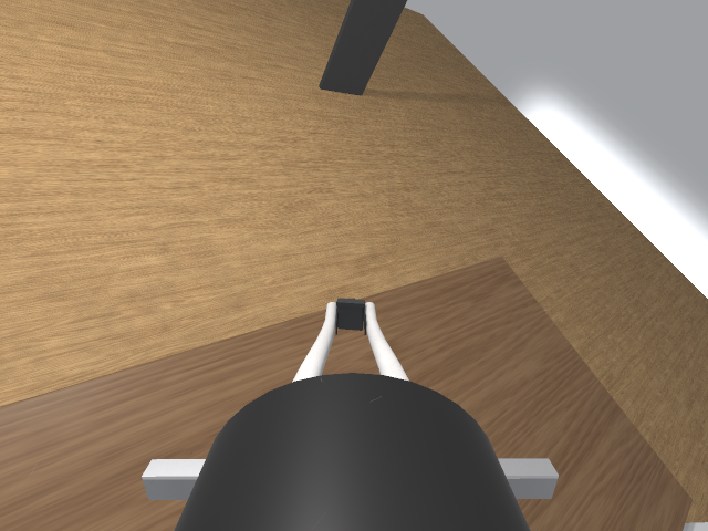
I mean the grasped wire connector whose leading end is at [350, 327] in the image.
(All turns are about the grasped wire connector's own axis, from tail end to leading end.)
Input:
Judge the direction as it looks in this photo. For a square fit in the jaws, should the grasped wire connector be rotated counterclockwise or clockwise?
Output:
counterclockwise

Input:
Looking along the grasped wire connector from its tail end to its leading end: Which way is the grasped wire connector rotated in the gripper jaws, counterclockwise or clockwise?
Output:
clockwise
